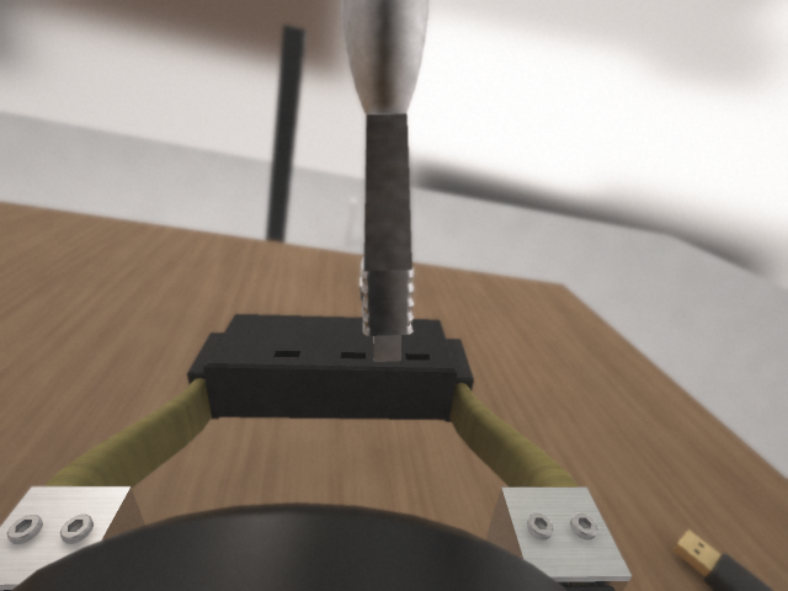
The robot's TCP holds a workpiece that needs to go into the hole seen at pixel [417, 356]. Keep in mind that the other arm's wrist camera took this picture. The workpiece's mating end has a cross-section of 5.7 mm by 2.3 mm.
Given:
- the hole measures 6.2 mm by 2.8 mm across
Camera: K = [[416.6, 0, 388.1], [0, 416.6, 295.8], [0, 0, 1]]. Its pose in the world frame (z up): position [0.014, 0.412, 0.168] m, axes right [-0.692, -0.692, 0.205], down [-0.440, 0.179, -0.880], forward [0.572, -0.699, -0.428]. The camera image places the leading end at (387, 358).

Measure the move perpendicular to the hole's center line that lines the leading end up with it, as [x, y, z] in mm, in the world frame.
[4.6, -16.2, 1.2]

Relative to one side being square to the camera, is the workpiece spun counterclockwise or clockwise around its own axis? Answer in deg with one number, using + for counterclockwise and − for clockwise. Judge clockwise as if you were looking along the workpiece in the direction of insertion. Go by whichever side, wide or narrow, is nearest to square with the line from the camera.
4

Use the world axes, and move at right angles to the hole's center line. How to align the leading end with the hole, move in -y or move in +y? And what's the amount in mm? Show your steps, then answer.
Move right ≈ 7.0 mm, along [-0.76, -0.64, 0.15]
Move away from the camera ≈ 15.4 mm, along [0.65, -0.76, 0.01]
y: 7.0 × -0.64 + 15.4 × -0.76 = -16.2 mm
=> -y, 16.2 mm

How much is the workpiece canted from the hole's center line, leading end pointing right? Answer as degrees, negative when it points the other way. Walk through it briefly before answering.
Leading end at (387, 358)
50 mm back along its center line: (385, 98)
If it were straight, that would be at (405, 99)
The difference has a component of 18.9 px left
At about 6.22 px/mm, that's 18.9 / 6.22 = 3.0 mm
Its rear end leans asin(3.0 / 50) = 3° that way, so its leading end points right
=> 3

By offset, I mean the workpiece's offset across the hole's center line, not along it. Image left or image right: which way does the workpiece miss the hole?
Image left

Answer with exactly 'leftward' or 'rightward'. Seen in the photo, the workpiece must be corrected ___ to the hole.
rightward

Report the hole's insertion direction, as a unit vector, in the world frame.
[-0.11, -0.10, -0.99]

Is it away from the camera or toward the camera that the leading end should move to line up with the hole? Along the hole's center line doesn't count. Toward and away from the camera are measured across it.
Away

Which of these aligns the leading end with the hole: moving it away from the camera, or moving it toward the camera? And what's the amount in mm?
Away, 15.4 mm

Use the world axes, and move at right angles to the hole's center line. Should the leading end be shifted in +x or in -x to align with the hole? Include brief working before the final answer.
Move right ≈ 7.0 mm, along [-0.76, -0.64, 0.15]
Move away from the camera ≈ 15.4 mm, along [0.65, -0.76, 0.01]
x: 7.0 × -0.76 + 15.4 × 0.65 = 4.7 mm
=> +x

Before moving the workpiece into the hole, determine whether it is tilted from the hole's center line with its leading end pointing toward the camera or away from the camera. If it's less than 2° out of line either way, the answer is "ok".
ok

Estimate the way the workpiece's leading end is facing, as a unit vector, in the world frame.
[-0.14, -0.15, -0.98]

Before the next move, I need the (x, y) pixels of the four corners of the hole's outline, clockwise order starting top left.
(405, 353), (429, 354), (430, 360), (406, 359)

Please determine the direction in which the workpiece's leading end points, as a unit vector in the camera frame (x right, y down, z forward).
[0.00, 0.90, 0.44]

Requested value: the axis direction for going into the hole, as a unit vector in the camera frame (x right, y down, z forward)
[-0.06, 0.90, 0.43]

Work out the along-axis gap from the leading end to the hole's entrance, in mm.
9.1 mm

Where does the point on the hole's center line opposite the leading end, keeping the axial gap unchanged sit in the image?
(421, 325)

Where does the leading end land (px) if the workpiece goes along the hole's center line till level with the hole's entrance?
(384, 392)
